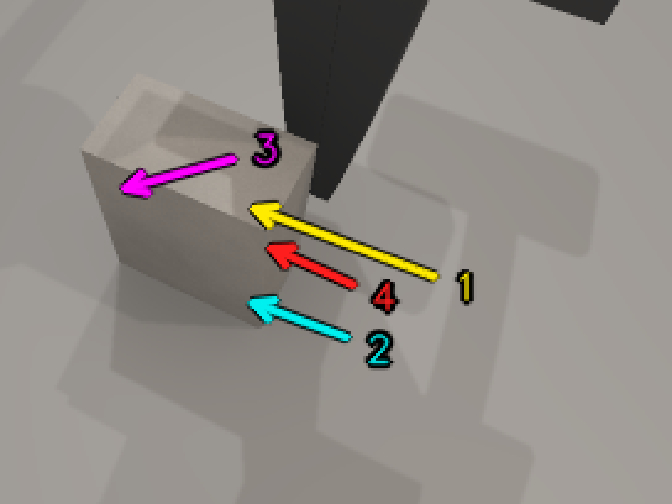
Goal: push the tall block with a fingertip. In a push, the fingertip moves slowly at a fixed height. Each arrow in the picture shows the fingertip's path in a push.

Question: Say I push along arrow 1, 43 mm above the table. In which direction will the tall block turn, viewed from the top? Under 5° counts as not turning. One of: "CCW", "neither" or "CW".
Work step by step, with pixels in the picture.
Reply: The push goes from (434, 276) to (254, 208).
In the picture, it goes mostly left.
The center of mass is at (204, 211). Projected to the push's height, it's at (202, 188).
The push's line passes through the center of mass.
Pushing left, through the center of mass, slides it with almost no turn.
Answer: neither
